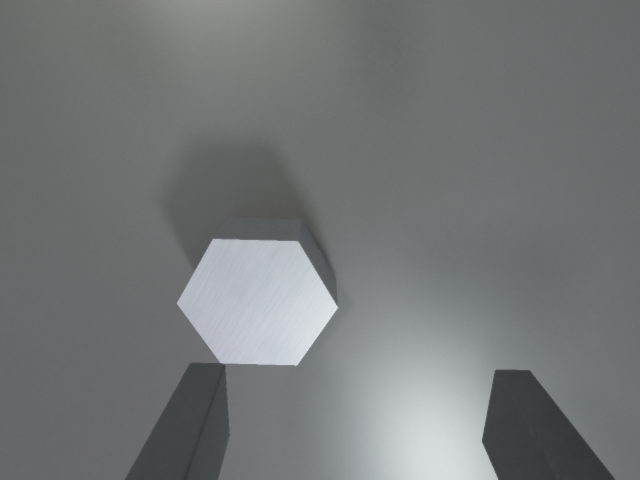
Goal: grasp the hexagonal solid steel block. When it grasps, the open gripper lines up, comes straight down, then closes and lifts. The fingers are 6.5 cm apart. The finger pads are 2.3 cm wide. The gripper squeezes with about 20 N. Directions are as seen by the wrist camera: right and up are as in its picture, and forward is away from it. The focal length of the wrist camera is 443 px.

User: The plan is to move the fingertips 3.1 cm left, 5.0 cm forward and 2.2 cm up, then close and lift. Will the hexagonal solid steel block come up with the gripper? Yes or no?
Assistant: Yes

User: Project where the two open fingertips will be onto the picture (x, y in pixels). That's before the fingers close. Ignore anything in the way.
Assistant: [169, 289] and [348, 293]

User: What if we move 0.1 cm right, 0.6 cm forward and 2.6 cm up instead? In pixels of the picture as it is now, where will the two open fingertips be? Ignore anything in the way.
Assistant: [237, 292] and [483, 297]

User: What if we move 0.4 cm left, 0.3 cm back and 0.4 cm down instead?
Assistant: [210, 421] and [477, 427]

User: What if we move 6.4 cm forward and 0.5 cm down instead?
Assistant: [261, 355] and [426, 358]
